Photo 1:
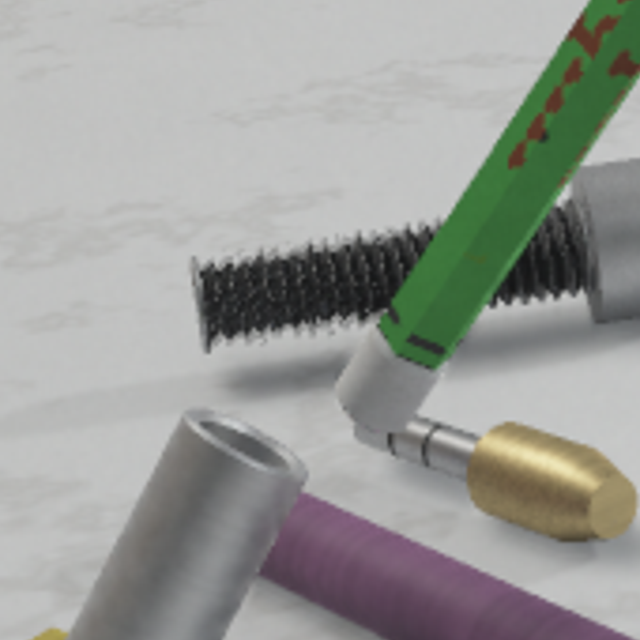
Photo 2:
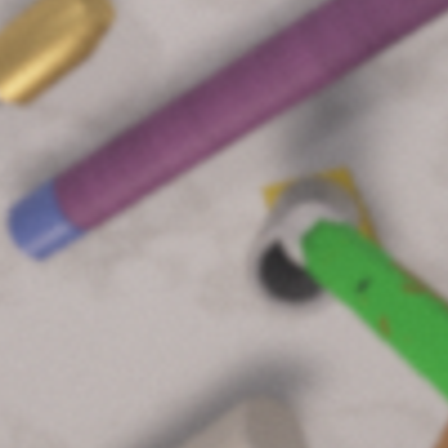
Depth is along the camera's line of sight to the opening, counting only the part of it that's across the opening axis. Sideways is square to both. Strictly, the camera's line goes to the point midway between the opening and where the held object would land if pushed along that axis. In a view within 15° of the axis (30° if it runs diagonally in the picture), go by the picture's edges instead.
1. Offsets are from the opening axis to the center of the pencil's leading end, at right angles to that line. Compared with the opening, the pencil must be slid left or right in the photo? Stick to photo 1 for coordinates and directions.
Left
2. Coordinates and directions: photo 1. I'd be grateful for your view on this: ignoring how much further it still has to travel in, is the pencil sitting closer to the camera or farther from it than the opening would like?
closer
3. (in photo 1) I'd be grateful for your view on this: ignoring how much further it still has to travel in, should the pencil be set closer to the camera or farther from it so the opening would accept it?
farther
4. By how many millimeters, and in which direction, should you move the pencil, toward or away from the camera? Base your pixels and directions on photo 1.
3.4 mm away from the camera
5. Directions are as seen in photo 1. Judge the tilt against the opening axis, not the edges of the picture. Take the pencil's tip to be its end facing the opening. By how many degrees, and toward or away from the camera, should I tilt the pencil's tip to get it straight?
21 degrees, toward the camera.
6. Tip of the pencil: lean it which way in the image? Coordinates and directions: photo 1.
Right
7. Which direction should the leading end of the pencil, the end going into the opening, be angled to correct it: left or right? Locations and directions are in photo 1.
right
